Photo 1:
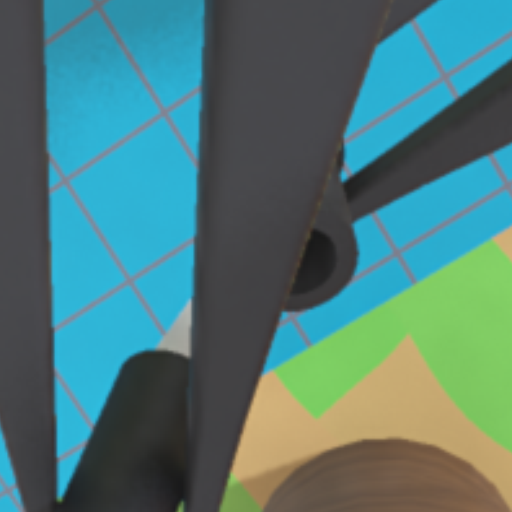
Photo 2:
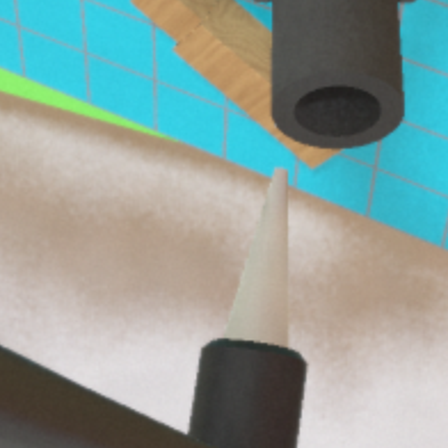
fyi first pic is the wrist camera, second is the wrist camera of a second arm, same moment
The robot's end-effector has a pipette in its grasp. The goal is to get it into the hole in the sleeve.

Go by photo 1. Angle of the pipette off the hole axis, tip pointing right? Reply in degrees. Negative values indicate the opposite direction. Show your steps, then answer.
Tip at (216, 273)
30 mm back along its center line: (145, 444)
If it were straight, that would be at (239, 436)
The difference has a component of 95.5 px left
At about 9.35 px/mm, that's 95.5 / 9.35 = 10.2 mm
Its tail end leans asin(10.2 / 30) = 20° that way, so its tip points right
Final answer: +20

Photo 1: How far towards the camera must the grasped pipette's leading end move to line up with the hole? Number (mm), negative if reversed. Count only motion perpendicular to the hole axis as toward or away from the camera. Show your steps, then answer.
Photo 1: tip at (216, 273), hole at (296, 261)
Photo 2: tip at (281, 169), hole at (337, 111)
Let g be the gap along the axis, d the offset away from photo 1's camera, and s the offset to the right in photo 1
s ≈ -9.6 mm
In photo 1 it looks -0.8 mm out along the axis: 0.58 g + 0.82 d + 0.04 s = -0.8
In photo 2 it looks 6.5 mm out along the axis: 0.82 g + 0.27 d - 0.51 s = 6.5
Solving: g = 2.8 mm, d = -2.5 mm
Final answer: -2.5

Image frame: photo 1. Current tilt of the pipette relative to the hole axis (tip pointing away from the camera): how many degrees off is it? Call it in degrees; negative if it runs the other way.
-1

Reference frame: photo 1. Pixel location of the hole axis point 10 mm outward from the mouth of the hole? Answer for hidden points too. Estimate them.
(306, 310)

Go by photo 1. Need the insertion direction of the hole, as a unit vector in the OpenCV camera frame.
[0.00, -0.70, 0.71]

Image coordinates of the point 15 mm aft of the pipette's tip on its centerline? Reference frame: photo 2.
(262, 300)

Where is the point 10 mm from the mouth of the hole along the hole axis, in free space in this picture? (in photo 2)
(339, 188)

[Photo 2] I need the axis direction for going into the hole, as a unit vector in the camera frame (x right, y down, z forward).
[0.00, -0.77, 0.64]

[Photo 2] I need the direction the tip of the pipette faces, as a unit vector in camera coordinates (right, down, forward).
[0.13, -0.92, 0.36]

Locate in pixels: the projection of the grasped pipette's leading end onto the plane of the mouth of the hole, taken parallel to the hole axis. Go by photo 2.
(281, 150)

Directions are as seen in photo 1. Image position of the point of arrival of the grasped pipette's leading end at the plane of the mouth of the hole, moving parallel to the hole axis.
(215, 260)

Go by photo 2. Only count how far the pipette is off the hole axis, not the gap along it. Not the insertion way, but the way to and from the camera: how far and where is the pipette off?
7.5 mm too far from the camera
